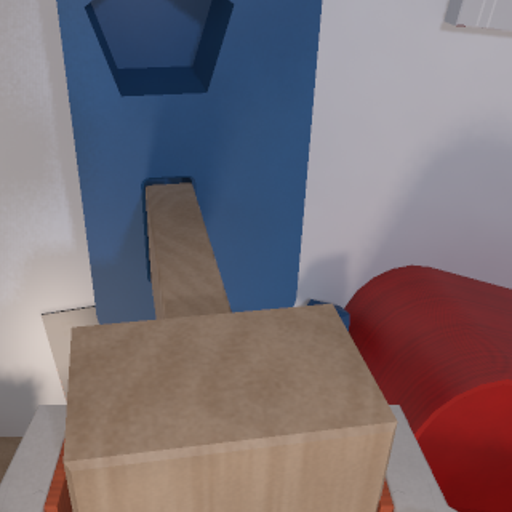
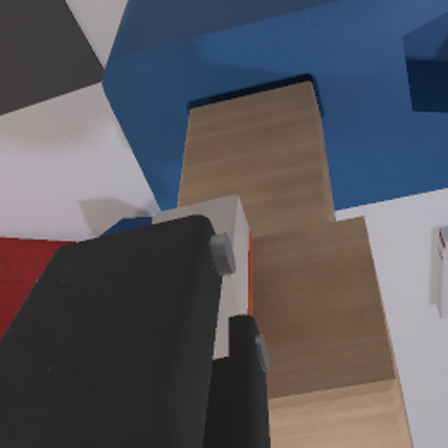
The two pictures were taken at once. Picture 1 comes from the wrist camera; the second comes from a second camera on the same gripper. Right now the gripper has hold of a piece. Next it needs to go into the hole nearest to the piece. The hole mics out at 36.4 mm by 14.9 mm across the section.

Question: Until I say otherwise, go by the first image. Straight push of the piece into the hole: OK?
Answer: Yes. It's lined up and straight, so guide it straight in.
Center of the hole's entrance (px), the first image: (170,232)
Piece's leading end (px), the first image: (171,236)
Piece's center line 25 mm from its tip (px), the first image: (179,277)
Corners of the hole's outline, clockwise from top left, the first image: (143,181), (192,178), (194,278), (150,281)
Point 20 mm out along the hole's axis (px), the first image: (177,263)
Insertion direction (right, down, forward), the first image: [-0.17, -0.54, 0.82]
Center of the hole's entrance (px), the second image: (255,110)
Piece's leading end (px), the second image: (255,116)
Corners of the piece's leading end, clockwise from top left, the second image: (188,109), (311,80), (322,123), (203,149)
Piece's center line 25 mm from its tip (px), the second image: (256,168)
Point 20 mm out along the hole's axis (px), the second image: (256,151)
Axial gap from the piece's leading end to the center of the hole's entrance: 2.9 mm
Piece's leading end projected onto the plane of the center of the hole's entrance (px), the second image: (255,110)
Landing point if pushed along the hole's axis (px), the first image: (170,232)
